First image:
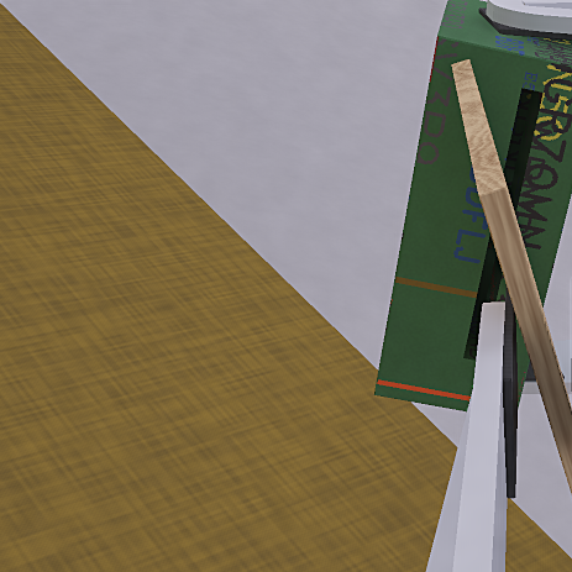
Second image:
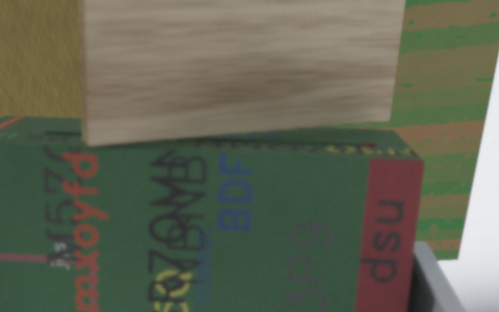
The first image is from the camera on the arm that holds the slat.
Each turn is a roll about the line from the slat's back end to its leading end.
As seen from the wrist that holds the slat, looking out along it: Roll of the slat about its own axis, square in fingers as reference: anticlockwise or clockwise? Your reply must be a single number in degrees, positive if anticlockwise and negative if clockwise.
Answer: 14

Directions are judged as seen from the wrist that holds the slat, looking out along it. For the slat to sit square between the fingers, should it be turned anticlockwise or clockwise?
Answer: Clockwise
